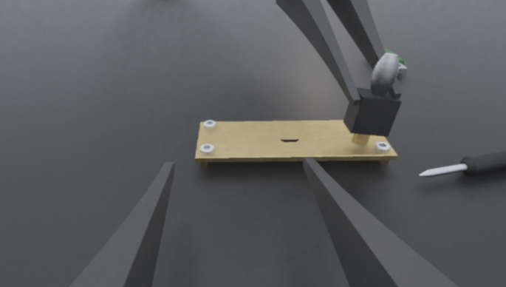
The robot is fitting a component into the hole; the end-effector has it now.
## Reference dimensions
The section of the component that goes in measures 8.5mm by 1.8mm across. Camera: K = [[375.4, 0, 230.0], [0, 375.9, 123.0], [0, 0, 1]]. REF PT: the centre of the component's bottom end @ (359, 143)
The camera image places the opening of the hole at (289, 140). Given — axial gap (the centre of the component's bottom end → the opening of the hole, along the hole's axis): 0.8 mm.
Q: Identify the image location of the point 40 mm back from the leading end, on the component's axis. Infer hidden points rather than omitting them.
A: (387, 66)
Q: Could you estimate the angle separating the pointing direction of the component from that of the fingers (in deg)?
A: 72 degrees
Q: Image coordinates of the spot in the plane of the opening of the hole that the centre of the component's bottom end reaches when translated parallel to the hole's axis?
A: (359, 145)
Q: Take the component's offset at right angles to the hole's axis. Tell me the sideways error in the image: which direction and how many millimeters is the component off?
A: Right, 33 mm
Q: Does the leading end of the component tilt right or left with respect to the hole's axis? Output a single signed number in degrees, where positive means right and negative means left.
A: -9
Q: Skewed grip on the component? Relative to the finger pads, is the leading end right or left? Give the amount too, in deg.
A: Left, 16 degrees
